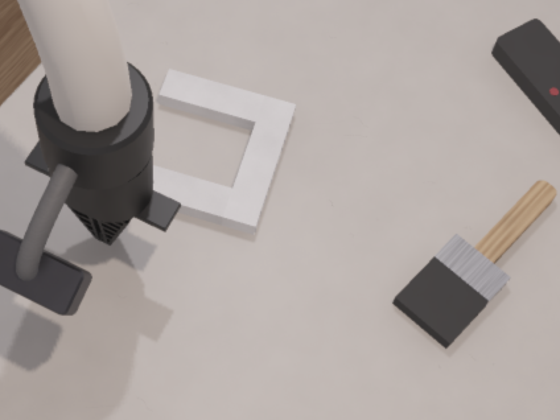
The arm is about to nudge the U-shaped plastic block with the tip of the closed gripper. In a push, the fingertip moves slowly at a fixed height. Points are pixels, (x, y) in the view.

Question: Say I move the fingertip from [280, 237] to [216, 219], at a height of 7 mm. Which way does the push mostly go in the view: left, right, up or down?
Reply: left

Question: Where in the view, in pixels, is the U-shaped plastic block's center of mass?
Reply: [221, 152]

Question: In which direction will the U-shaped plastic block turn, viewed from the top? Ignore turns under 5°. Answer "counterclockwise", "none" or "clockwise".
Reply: clockwise
